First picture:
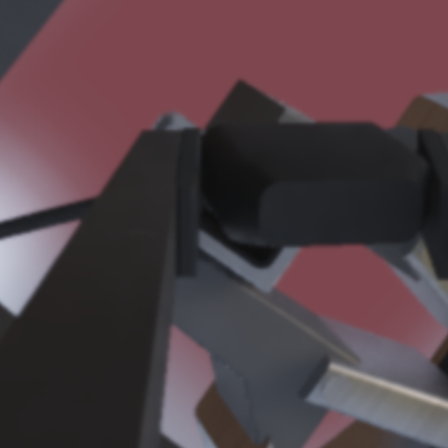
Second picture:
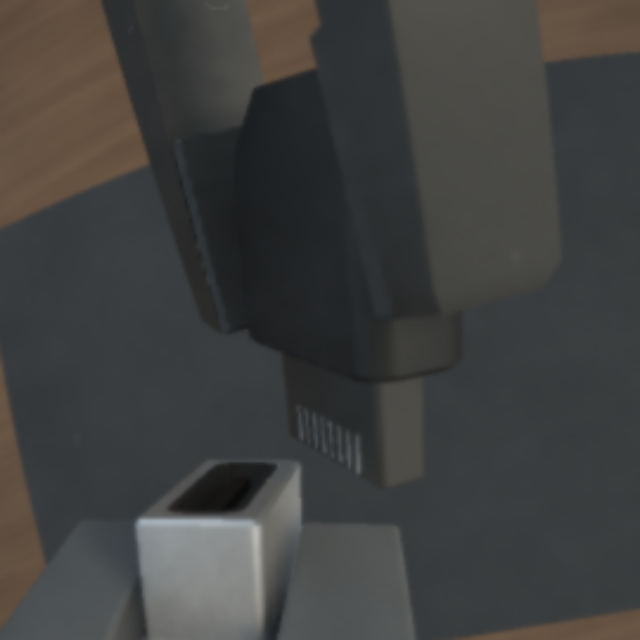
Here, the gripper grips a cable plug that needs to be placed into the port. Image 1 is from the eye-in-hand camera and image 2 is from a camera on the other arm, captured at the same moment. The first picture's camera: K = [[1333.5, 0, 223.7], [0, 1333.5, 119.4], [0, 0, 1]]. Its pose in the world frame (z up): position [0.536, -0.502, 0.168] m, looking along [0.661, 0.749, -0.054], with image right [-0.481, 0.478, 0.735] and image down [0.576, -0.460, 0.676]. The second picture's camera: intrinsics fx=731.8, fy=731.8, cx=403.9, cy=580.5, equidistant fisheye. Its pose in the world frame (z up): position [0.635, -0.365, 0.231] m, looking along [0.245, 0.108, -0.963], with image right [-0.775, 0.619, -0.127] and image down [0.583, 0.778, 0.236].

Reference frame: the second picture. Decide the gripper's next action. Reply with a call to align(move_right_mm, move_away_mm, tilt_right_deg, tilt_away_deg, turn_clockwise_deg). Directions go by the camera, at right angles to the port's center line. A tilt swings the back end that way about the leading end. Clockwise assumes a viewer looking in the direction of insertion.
align(-11.6, 2.0, 5, 10, 35)
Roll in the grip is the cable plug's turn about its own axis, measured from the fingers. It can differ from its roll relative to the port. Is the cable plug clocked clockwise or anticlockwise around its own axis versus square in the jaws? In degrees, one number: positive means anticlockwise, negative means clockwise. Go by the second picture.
-1
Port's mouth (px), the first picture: (220, 212)
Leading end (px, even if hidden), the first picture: (275, 141)
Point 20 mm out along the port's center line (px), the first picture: (229, 233)
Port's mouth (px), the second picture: (227, 485)
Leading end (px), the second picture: (351, 454)
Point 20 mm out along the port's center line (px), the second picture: (224, 271)
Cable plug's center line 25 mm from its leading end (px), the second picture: (335, 175)
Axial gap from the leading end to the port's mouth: 3.2 mm
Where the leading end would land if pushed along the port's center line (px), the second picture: (351, 487)
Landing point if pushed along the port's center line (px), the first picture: (273, 140)
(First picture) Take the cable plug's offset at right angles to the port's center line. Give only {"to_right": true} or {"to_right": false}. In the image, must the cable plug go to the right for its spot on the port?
{"to_right": false}
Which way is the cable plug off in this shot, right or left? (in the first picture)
It's off to the right.
